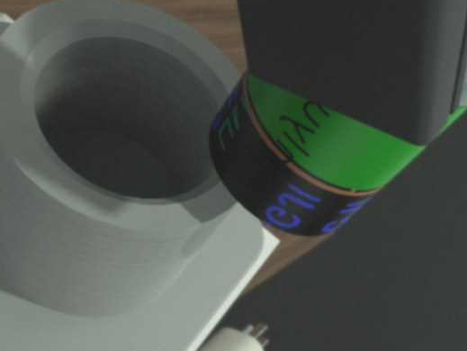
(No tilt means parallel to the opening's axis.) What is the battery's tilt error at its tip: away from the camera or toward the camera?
The tip is off by 10° toward the camera.
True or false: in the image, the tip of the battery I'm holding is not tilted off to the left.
False
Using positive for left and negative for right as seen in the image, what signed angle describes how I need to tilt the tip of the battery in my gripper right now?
-2°
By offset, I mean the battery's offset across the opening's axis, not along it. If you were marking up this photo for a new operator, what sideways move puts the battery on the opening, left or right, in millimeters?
Left, 23.0 mm
